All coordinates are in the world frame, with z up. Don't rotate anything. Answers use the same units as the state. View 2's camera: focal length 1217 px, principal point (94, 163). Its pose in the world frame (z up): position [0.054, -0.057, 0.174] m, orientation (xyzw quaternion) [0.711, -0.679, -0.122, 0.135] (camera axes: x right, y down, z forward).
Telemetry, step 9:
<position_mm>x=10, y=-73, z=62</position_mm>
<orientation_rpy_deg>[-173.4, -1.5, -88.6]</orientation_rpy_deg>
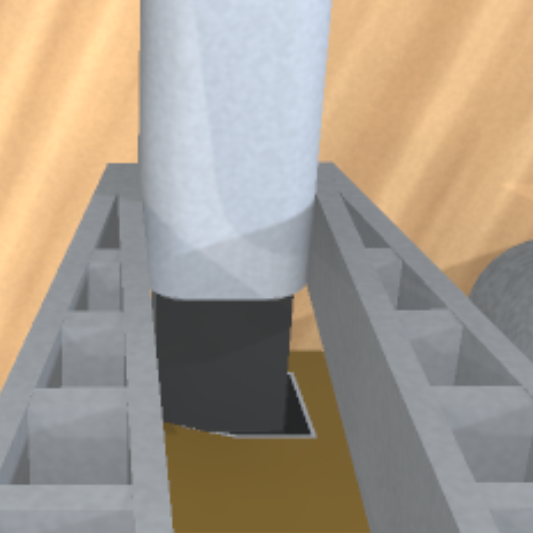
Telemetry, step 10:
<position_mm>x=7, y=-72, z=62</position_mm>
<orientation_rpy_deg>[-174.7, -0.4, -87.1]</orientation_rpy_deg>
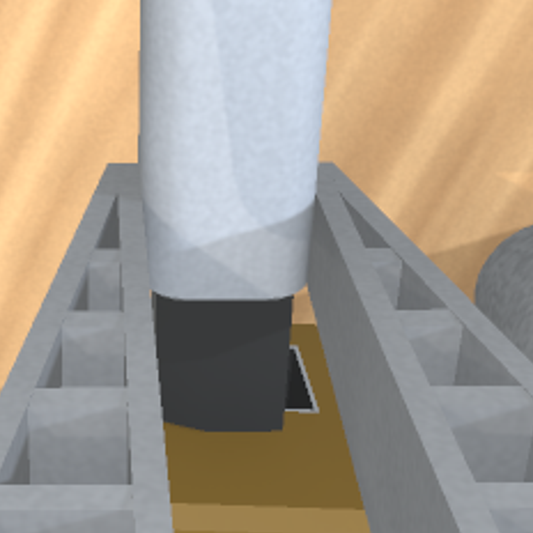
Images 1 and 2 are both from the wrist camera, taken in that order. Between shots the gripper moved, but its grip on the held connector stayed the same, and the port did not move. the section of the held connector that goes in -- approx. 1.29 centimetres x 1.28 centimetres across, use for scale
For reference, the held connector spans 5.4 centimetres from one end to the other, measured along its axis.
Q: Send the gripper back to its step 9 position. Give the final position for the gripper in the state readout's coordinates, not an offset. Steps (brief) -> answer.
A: Now at x=7, y=-72, z=62
Move by x=3, y=-1, z=0
x: 7 + 3 = 10
y: -72 - 1 = -73
z: 62 + 0 = 62
=> x=10, y=-73, z=62
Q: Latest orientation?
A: [-174.7, -0.4, -87.1]
